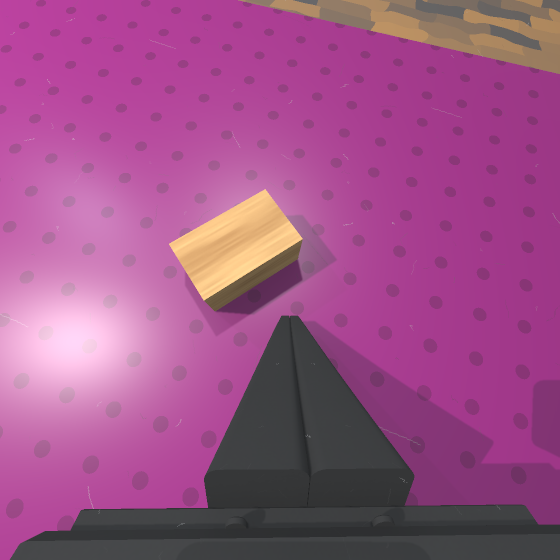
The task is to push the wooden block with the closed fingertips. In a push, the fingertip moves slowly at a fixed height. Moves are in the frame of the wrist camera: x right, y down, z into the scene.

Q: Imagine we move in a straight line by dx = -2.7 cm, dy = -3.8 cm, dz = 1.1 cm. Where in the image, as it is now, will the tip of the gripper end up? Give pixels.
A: (240, 257)

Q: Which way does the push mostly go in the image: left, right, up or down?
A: up

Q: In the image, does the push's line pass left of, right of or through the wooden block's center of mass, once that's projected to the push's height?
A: Through it

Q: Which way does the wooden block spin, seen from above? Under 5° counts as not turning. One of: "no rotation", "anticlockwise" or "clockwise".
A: no rotation

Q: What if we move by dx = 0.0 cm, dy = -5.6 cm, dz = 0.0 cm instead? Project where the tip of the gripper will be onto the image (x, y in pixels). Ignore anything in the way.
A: (289, 222)

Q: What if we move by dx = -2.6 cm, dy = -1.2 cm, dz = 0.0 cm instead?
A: (240, 304)
